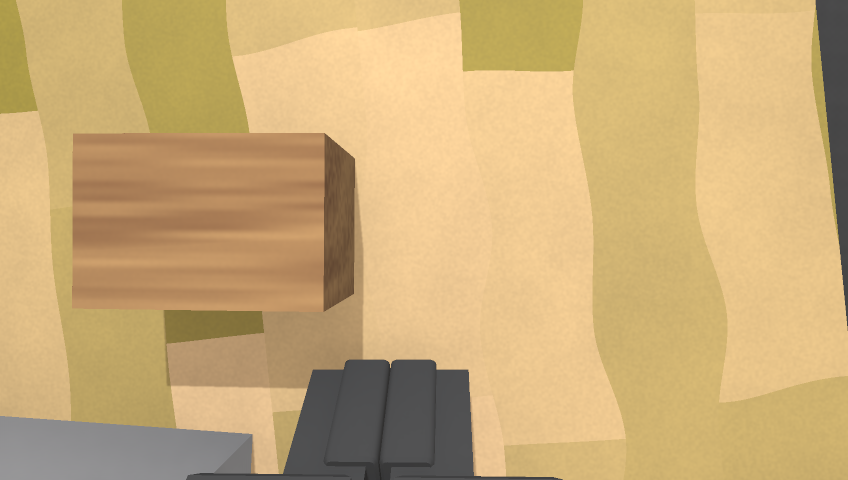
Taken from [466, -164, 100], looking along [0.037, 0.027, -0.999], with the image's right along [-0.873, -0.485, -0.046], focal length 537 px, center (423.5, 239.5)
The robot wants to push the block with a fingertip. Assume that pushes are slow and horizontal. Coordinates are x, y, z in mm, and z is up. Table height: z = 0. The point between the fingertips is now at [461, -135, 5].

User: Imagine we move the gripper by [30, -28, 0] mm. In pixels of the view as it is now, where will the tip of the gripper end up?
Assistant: [322, 176]

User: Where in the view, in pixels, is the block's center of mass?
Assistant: [231, 223]

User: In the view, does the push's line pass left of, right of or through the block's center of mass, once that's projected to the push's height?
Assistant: Right of it

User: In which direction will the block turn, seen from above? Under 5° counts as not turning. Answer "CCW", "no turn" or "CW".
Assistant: CCW

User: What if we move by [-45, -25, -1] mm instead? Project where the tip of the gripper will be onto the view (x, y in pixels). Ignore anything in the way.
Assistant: [683, 398]

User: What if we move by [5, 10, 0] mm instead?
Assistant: [341, 432]
